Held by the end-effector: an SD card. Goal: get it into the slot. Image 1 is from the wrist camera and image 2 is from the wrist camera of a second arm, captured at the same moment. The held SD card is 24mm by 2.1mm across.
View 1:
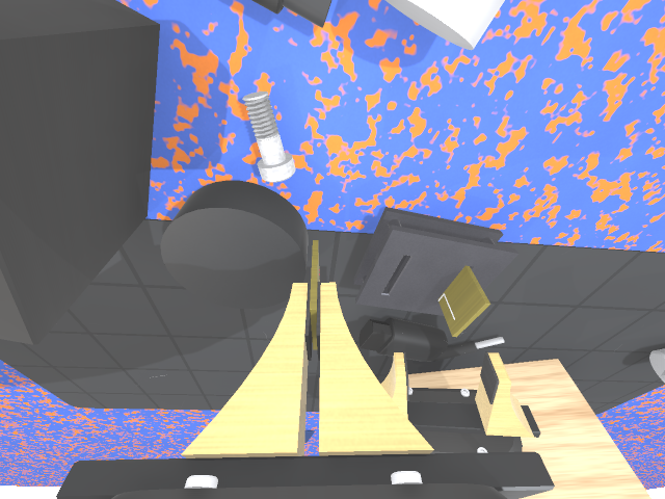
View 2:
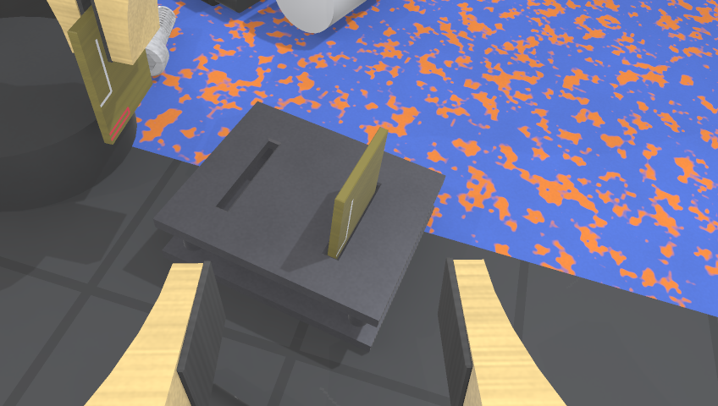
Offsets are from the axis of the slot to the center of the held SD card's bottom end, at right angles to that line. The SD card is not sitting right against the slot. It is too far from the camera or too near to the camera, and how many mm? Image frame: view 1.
Too near to the camera, by 15.9 mm.
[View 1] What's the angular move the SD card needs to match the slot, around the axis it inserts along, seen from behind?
13.6 degrees clockwise
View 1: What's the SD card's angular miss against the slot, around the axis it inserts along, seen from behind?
13.6 degrees counterclockwise
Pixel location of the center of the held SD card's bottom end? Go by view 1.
[316, 262]
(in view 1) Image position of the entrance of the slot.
[395, 276]
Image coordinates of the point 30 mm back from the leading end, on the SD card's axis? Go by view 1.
[314, 326]
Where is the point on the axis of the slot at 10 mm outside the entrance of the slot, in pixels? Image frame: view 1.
[400, 294]
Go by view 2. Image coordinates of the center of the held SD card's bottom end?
[130, 112]
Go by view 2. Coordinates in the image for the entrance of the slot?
[249, 172]
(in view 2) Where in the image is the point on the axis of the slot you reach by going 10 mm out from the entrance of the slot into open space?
[247, 144]
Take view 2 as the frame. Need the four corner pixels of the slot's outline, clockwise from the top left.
[268, 139], [279, 143], [226, 209], [215, 204]
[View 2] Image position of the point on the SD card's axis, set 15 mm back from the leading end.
[117, 65]
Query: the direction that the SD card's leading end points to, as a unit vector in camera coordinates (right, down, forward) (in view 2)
[-0.12, 0.62, 0.77]
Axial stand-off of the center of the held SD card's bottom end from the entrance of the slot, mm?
1.3 mm
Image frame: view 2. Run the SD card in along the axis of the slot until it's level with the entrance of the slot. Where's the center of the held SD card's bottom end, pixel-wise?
[131, 116]
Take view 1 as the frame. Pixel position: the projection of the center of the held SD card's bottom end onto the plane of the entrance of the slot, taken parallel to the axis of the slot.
[316, 260]
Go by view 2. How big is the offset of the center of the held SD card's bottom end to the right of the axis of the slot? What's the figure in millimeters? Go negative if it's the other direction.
-26.0
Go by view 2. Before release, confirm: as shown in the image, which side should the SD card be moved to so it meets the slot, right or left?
Right
